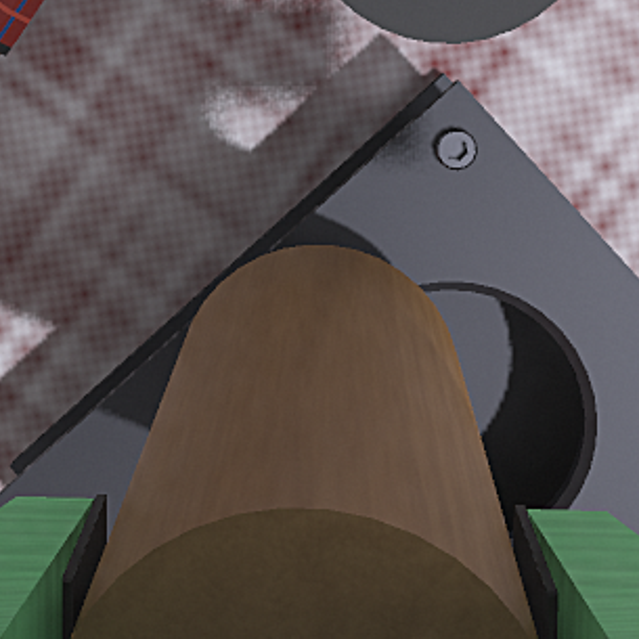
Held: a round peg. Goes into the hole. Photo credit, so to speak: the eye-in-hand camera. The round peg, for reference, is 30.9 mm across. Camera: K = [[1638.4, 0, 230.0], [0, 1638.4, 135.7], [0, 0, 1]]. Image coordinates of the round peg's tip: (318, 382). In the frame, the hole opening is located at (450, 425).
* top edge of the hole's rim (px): (452, 292)
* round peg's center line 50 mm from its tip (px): (310, 551)
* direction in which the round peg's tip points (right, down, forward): [0.07, -0.12, 0.99]
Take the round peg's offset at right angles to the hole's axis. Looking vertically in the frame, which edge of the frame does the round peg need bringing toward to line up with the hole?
The bottom edge
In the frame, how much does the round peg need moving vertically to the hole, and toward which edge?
7.2 mm, toward the bottom edge
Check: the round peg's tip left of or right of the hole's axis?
left
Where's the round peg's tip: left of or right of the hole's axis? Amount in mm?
left, 15.5 mm
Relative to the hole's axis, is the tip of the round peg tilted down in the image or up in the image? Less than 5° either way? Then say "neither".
neither
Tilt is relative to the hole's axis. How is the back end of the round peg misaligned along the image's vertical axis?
Tilted down
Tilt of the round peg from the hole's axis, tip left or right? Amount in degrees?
right, 1°
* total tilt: 3°
